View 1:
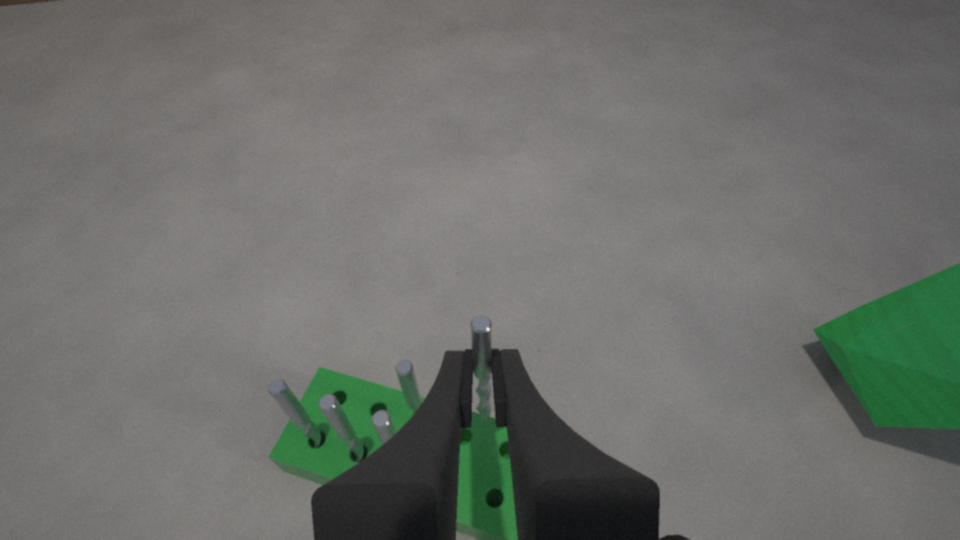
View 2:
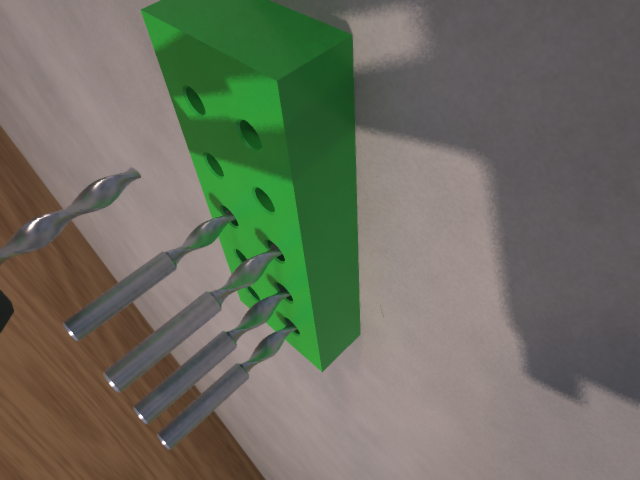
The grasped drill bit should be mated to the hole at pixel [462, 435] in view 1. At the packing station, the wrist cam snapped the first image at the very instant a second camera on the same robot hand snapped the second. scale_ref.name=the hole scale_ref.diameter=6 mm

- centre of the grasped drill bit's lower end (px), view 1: [483, 415]
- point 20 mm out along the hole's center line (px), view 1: [460, 413]
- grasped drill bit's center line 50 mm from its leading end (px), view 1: [481, 338]
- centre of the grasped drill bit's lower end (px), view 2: [135, 172]
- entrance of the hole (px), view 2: [213, 165]
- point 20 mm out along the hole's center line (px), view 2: [136, 217]
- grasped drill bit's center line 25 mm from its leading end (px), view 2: [17, 245]
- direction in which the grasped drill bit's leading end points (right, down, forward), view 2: [0.70, -0.58, 0.42]
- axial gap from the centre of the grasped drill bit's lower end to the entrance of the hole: 15.3 mm
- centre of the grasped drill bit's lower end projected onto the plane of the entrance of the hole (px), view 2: [196, 135]
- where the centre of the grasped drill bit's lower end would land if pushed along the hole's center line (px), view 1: [483, 432]
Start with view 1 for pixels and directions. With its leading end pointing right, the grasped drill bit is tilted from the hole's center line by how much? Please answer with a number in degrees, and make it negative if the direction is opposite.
0
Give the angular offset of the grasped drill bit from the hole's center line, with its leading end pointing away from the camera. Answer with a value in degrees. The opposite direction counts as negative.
0
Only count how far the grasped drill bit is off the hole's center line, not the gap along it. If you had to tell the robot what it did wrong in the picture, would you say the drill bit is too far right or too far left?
I'd say it's too far right.
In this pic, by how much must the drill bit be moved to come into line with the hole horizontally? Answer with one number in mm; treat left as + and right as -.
+7.6 mm
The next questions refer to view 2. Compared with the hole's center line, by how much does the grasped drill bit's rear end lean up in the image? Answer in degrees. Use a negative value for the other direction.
0
